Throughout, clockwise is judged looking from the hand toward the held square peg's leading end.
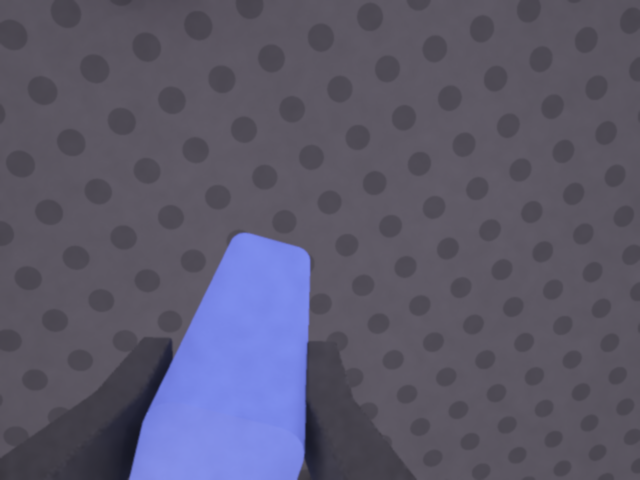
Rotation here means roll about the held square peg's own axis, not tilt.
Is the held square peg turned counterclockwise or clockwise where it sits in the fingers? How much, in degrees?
15 deg clockwise

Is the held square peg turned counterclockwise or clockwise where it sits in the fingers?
clockwise
